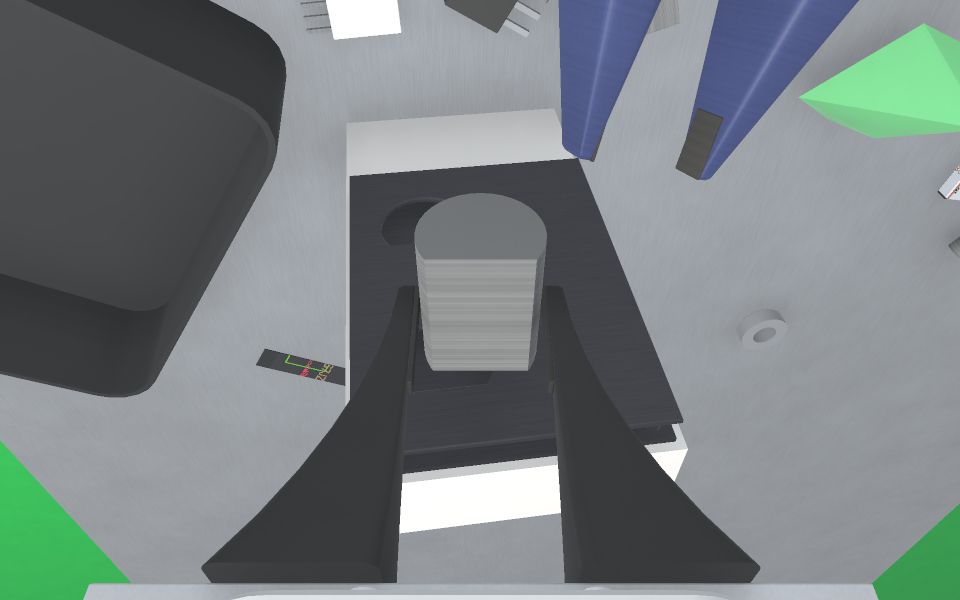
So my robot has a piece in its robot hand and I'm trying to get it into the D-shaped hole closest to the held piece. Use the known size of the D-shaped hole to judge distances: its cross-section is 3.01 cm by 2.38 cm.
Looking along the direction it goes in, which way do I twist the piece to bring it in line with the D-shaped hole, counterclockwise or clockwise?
Twist it 8° counterclockwise.

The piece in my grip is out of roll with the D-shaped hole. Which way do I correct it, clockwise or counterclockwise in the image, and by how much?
Counterclockwise, by 8°.

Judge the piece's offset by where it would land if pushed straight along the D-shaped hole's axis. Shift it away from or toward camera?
Away

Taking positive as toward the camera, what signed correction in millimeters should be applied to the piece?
-8.4 mm

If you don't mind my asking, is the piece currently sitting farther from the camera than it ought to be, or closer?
closer

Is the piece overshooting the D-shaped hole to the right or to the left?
right

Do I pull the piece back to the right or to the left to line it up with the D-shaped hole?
left
